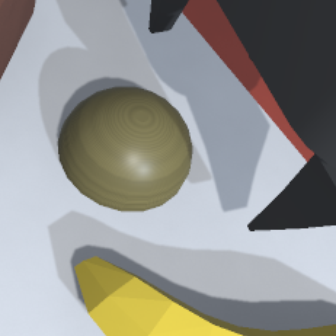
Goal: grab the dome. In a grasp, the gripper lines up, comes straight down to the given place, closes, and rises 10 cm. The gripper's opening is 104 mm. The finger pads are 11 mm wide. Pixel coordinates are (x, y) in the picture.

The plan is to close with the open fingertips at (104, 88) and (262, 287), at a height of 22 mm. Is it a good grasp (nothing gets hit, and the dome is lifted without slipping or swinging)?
No.
